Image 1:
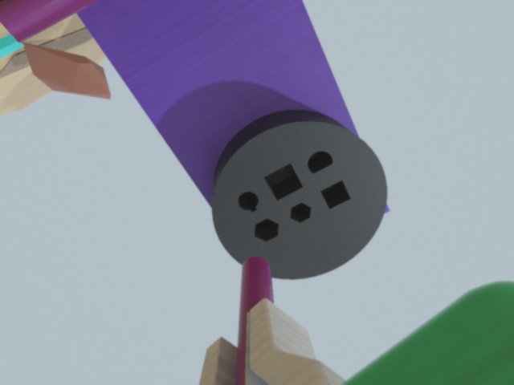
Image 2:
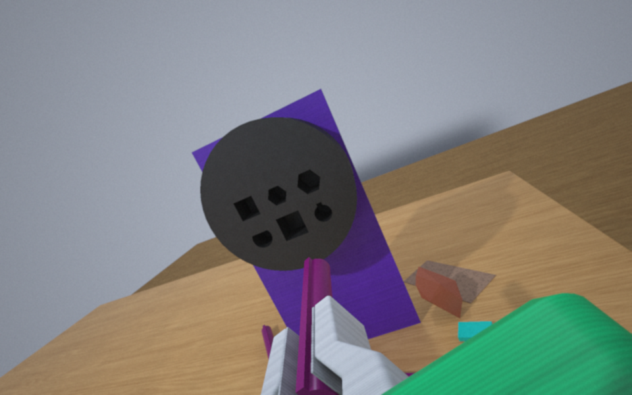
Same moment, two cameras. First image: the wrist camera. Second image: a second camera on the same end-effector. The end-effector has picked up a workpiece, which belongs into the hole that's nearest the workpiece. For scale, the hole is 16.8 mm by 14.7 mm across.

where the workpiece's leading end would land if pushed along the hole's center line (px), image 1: (244, 194)
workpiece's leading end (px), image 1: (255, 268)
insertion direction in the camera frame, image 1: [-0.09, -0.41, 0.91]
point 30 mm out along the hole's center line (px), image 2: (320, 226)
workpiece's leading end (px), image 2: (318, 269)
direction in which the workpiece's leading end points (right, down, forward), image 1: [0.00, -0.34, 0.94]
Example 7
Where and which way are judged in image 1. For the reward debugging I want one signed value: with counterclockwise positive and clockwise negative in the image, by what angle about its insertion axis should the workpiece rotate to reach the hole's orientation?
-19°
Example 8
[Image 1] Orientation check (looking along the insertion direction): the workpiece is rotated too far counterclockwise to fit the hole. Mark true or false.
True
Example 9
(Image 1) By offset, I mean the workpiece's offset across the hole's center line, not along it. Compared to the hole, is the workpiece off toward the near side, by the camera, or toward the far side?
Toward the near side, 5.3 mm.
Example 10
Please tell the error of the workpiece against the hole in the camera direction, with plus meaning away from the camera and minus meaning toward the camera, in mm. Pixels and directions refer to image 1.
-5.3 mm
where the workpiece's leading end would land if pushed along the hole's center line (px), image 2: (325, 219)
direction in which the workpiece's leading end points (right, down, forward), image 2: [0.00, -0.34, 0.94]
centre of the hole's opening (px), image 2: (323, 213)
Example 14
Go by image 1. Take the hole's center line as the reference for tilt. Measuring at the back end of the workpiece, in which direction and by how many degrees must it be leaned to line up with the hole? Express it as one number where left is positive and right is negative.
-4°
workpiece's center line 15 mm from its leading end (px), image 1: (256, 287)
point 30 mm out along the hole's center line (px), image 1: (251, 222)
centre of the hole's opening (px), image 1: (248, 201)
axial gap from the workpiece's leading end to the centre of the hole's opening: 82.0 mm
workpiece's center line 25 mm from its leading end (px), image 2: (318, 299)
